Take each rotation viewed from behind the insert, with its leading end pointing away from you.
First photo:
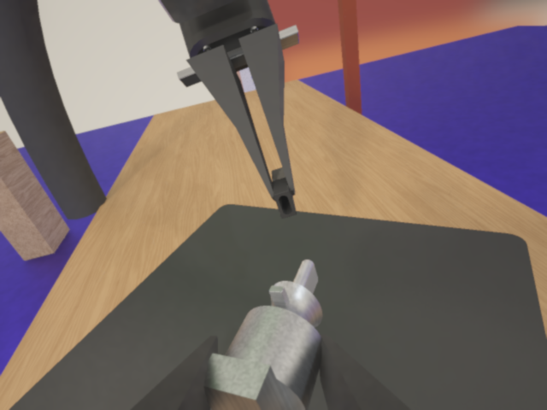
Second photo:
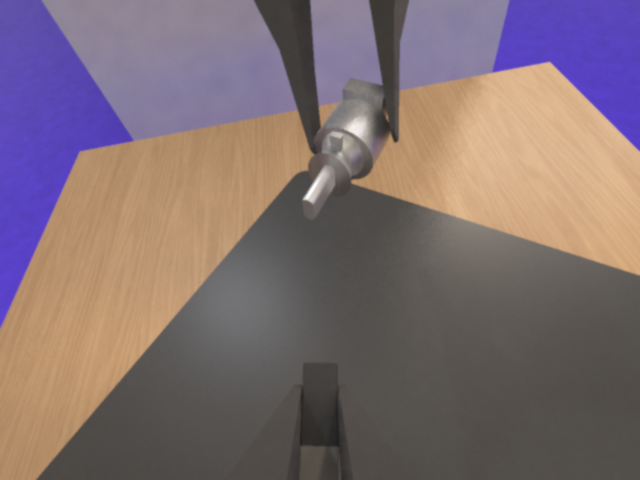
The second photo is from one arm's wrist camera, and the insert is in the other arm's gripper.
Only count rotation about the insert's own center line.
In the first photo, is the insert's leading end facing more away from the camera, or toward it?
Away
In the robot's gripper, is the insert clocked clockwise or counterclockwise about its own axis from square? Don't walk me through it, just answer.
Counterclockwise
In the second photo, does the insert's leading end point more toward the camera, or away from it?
Toward
